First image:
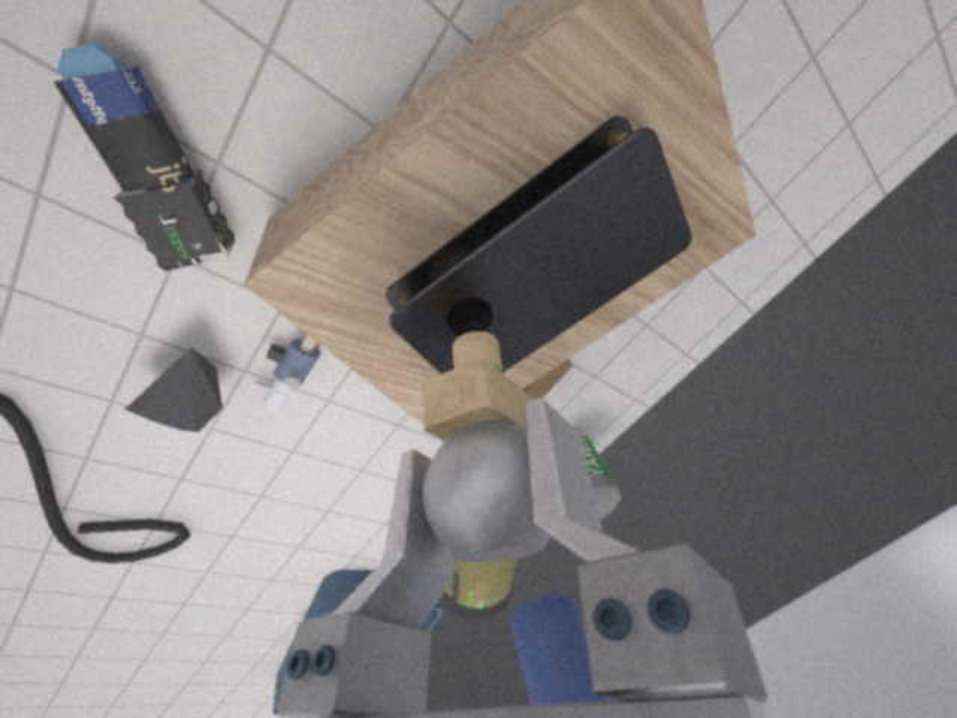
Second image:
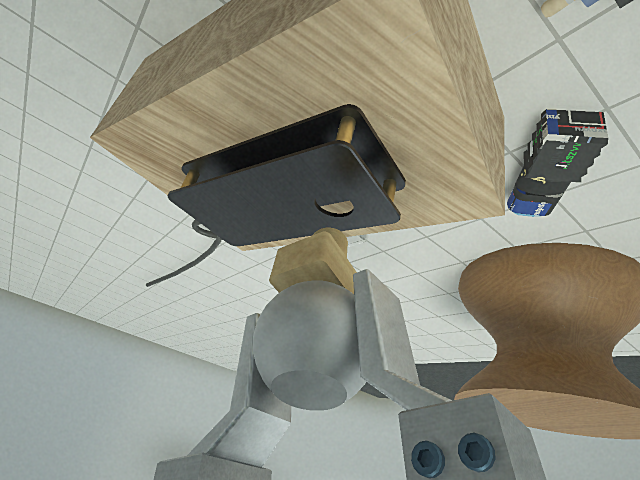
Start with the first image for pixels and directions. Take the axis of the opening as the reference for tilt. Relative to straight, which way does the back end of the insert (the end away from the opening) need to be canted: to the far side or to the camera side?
Camera side
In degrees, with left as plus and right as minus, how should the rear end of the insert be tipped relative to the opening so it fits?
-11°
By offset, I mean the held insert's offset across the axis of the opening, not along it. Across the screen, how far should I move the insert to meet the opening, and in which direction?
1 mm to the right
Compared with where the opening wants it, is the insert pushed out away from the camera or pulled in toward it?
Pulled in
